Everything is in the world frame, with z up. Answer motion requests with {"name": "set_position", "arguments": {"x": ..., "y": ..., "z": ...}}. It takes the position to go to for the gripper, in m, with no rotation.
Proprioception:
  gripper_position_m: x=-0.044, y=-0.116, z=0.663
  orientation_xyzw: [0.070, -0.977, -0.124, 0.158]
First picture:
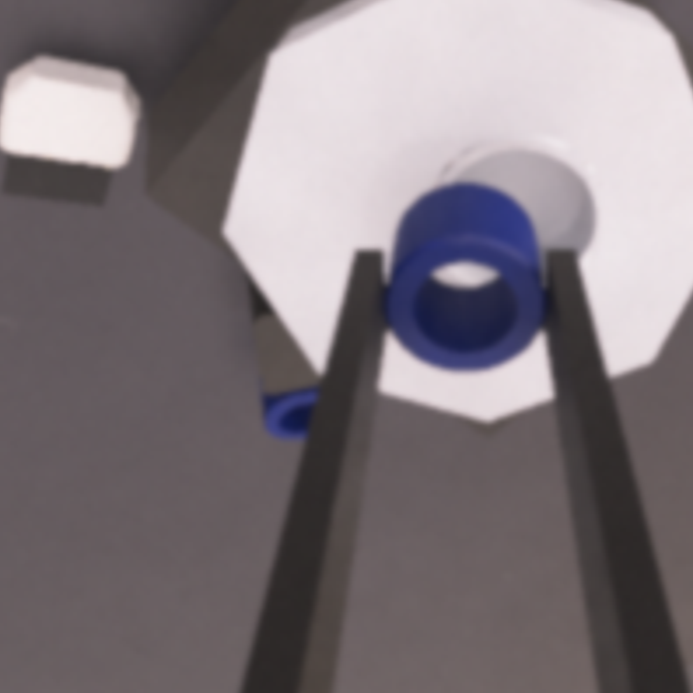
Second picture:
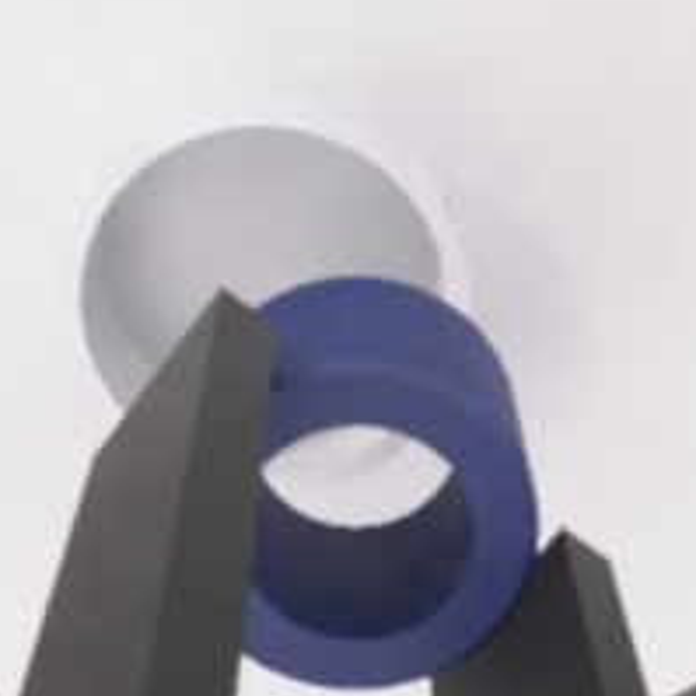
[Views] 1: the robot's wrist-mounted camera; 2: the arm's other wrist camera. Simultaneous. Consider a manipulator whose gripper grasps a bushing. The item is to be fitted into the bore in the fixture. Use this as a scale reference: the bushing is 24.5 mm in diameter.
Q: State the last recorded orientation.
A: [0.070, -0.977, -0.124, 0.158]
